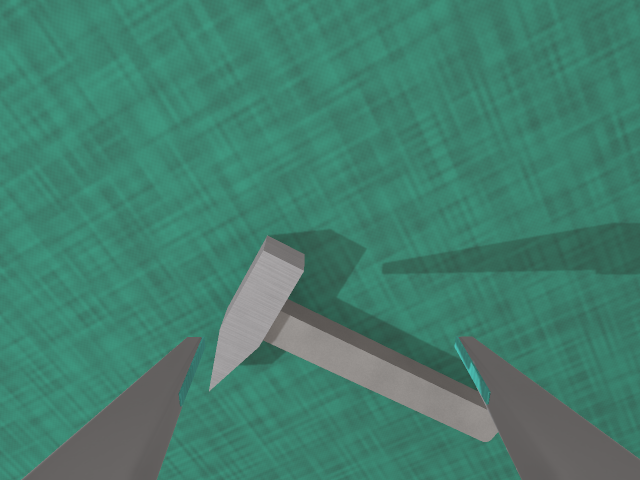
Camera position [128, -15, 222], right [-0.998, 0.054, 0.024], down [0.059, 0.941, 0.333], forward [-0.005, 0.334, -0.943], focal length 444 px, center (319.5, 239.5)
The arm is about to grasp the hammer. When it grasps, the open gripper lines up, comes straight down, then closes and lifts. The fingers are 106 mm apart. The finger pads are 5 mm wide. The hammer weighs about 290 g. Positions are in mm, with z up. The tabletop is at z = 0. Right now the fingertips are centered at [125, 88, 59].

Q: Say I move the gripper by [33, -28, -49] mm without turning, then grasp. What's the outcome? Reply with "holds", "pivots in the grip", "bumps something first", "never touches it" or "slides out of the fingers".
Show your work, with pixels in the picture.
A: Open fingertips: [152, 242] and [362, 243]
Their height above the table: 10 mm
Way in: clear.
The fingers overlap it by 13 mm from their tips.
They meet a corner or a slope.
That's too steep for friction to hold.
Answer: slides out of the fingers

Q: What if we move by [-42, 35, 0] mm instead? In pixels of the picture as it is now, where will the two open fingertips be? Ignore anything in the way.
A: [309, 404] and [542, 402]

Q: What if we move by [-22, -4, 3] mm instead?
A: [256, 334] and [510, 333]
